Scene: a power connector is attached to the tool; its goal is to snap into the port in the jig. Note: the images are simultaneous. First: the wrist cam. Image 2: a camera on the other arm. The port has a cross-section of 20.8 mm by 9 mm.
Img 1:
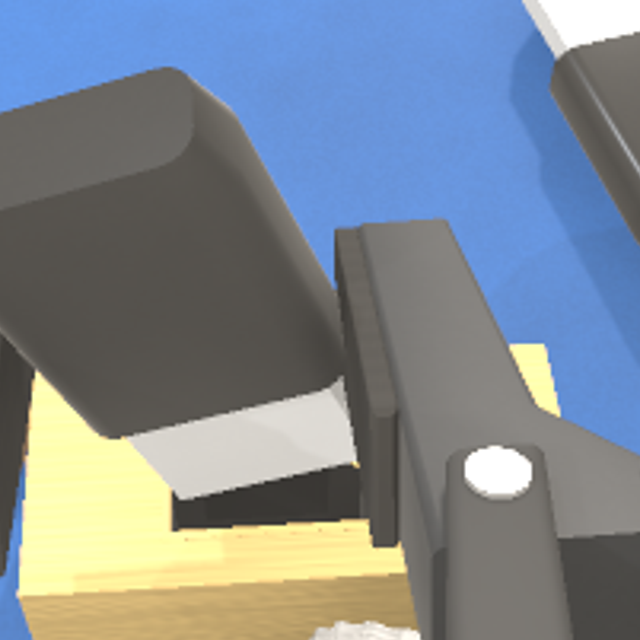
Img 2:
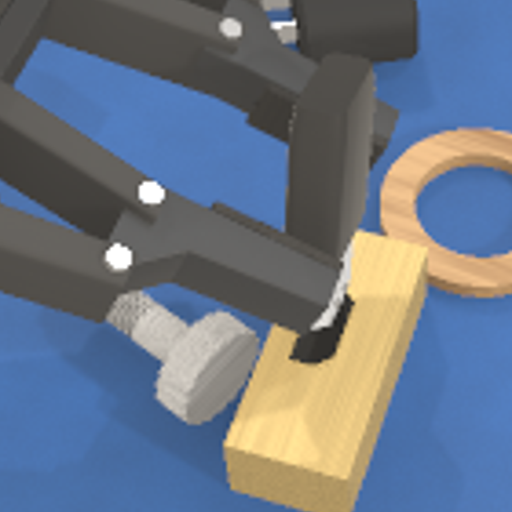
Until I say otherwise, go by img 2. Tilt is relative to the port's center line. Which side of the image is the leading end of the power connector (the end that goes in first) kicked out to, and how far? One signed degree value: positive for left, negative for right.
5°
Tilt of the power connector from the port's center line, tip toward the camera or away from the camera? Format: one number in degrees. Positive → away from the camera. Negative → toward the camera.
-17
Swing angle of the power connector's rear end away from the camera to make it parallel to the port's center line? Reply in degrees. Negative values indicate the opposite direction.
-17
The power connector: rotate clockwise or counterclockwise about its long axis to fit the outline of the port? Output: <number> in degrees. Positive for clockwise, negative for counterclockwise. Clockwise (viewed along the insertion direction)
1
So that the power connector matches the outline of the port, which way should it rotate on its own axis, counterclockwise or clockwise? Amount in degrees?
Clockwise, 1°
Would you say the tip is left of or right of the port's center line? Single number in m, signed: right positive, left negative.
-0.0006
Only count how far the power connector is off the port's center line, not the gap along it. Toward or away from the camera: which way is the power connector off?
Toward the camera
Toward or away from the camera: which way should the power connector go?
Away from the camera
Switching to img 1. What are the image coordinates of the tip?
[273, 441]
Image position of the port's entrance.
[267, 486]
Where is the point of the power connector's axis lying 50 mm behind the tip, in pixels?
[70, 165]
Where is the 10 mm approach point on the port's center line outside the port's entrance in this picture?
[265, 440]
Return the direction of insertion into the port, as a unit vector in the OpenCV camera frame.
[0.02, 0.70, 0.71]
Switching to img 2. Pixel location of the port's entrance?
[324, 324]
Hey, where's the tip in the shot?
[320, 300]
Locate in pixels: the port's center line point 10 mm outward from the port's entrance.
[323, 298]
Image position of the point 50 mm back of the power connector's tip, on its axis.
[334, 95]
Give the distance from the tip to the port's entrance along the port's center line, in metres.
0.0103 m
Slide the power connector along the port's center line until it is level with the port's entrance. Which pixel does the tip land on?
[321, 327]
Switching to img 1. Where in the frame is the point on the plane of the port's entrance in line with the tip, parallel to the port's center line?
[274, 488]
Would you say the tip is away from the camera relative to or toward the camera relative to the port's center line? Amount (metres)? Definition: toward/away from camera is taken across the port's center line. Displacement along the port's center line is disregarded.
Toward, 0.0003 m
